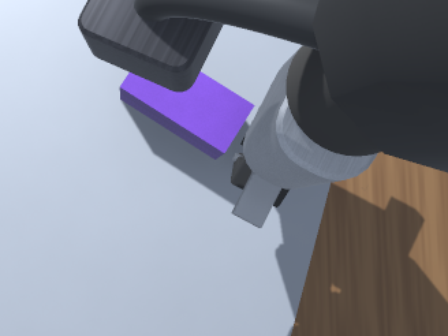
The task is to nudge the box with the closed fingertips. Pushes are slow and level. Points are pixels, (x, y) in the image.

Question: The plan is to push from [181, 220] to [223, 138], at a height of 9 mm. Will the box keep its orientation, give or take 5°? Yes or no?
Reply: No

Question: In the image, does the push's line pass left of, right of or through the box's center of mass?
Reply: Right of it

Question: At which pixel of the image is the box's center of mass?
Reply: [184, 102]
